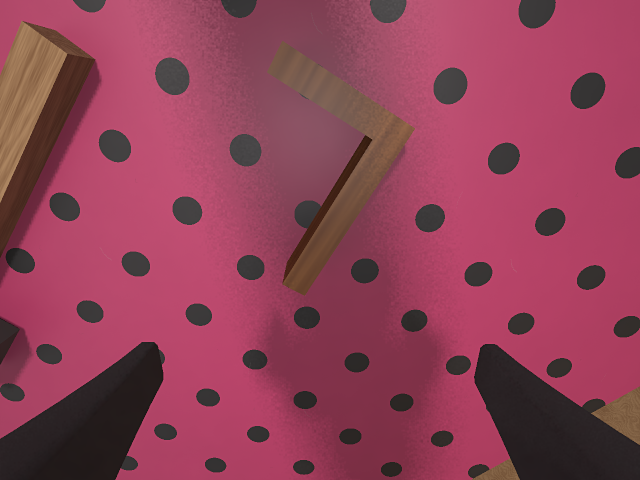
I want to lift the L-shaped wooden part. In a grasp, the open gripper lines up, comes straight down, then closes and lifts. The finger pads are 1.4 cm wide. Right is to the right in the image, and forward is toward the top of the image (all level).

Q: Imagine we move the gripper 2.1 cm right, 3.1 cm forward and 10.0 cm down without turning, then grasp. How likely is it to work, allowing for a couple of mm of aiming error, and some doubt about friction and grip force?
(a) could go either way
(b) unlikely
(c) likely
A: a

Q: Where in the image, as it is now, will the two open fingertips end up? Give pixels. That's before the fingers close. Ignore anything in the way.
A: [274, 180] and [445, 181]
